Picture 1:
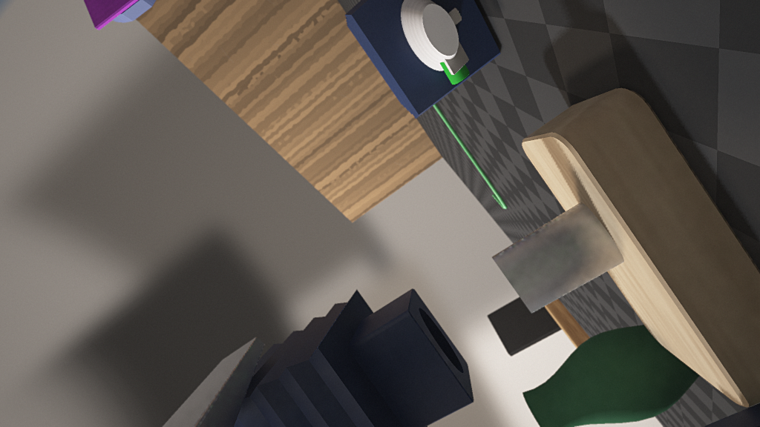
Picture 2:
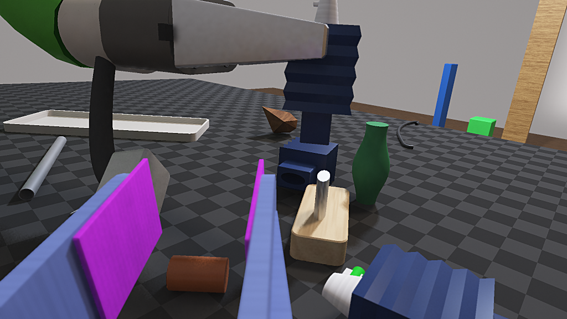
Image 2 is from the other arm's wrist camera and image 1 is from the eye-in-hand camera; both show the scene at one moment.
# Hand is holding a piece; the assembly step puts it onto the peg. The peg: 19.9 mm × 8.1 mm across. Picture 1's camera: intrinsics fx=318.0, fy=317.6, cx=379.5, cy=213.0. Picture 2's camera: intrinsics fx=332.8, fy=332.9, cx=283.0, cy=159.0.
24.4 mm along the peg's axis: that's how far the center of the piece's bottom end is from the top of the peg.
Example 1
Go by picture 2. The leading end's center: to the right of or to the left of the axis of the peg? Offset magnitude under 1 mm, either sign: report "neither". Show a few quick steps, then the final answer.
Leading end at (315, 137), peg at (323, 175)
Gap along the axis ≈ 24.4 mm
Pushed straight on, it lands at (312, 174)
Its miss has a component of 11.5 px to the left
Scale that way ≈ 1.55 px/mm
Offset = 11.5 / 1.55 = 7.4 mm
Answer: left
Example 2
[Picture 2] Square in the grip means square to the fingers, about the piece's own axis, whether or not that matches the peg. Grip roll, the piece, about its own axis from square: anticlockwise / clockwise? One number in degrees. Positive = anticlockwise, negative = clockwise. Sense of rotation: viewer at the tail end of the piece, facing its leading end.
16
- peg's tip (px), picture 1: (511, 285)
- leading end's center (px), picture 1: (441, 339)
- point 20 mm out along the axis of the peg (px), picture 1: (452, 319)
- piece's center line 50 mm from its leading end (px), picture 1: (307, 416)
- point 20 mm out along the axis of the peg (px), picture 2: (326, 146)
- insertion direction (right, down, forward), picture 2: [-0.06, 0.94, 0.32]
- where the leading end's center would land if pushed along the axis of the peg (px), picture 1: (518, 295)
